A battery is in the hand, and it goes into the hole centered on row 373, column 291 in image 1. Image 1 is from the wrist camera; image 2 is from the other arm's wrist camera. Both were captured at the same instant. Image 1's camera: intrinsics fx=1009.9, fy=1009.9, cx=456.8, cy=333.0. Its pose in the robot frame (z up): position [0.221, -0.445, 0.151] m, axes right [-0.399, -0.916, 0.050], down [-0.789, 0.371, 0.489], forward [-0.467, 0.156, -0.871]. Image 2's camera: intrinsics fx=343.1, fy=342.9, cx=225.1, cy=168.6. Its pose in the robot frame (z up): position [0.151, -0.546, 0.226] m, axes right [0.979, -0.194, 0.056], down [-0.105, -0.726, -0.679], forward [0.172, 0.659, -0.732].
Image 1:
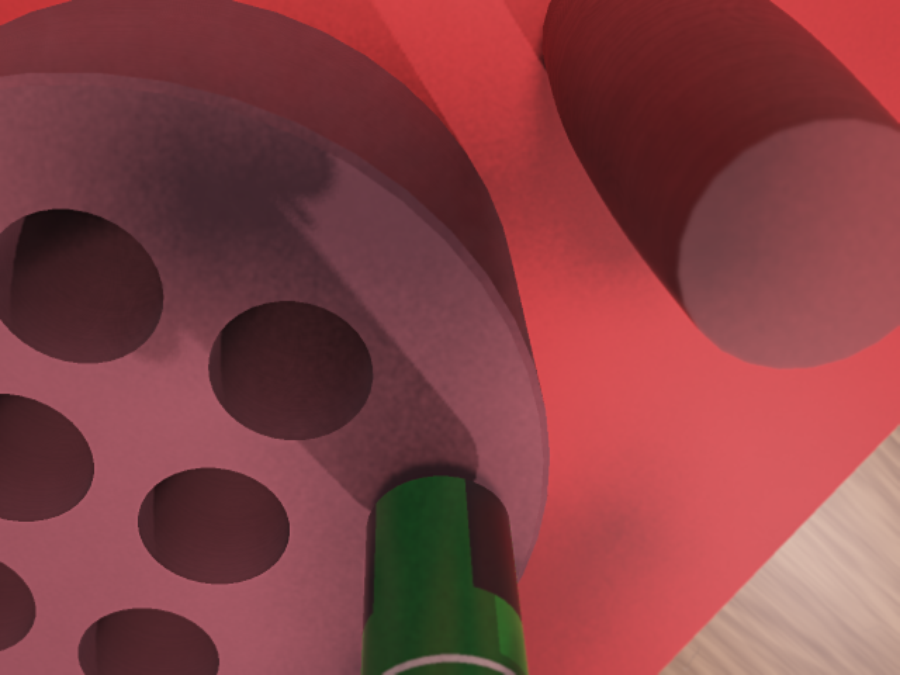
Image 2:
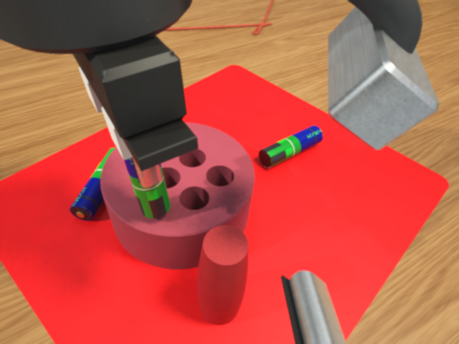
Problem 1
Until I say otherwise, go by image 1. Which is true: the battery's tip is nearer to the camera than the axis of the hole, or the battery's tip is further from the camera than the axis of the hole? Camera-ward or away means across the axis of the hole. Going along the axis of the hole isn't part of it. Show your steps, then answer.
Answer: Image 1: tip at [438, 527], hole at [291, 373]
Image 2: tip at [155, 207], hole at [194, 197]
Let g be the gap along the axis, d the offset away from image 1's camera, and s the offset to the right in image 1
s ≈ 19.2 mm
In image 1 it looks 16.2 mm out along the axis: 0.53 g + 0.84 d - 0.12 s = 16.2
In image 2 it looks -24.1 mm across the axis (right is positive): -0.93 d - 0.36 s = -24.1
Solving: g = 5.6 mm, d = 18.5 mm
Final answer: further
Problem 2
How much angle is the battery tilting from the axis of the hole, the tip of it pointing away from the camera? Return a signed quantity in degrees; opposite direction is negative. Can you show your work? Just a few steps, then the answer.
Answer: Tip at [438, 527]
20 mm back along its center line: [443, 657]
If it were straight, that would be at [444, 646]
The difference has a component of 11.6 px further from the camera
At about 6.51 px/mm, that's 11.6 / 6.51 = 1.8 mm
Its back end leans asin(1.8 / 20) = 5° that way, so its tip points nearer to the camera
Final answer: -5
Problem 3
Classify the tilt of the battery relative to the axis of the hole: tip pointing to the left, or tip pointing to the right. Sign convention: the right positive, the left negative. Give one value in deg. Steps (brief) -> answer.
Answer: Tip at [438, 527]
20 mm back along its center line: [443, 657]
If it were straight, that would be at [444, 646]
The difference has a component of 0.6 px to the right
At about 8.99 px/mm, that's 0.6 / 8.99 = 0.1 mm
Its back end leans asin(0.1 / 20) = 0° that way
Final answer: 0
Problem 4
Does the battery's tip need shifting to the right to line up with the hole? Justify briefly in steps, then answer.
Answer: Tip at [438, 527], hole at [291, 373]
Gap along the axis ≈ 6.0 mm
Pushed straight in, it lands at [436, 497]
Its miss has a component of 151.0 px to the right
Scale that way ≈ 7.86 px/mm
Offset = 151.0 / 7.86 = 19.2 mm
Final answer: no
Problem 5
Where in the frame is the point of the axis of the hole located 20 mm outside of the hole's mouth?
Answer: [273, 473]
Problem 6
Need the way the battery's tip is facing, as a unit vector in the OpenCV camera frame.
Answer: [-0.05, -0.57, 0.82]
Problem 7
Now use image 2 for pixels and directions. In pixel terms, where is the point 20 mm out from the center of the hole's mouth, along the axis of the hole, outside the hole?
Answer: [194, 178]
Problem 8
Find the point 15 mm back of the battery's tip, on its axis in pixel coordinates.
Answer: [151, 191]
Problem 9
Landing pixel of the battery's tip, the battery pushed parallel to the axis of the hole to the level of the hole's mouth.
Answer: [156, 212]
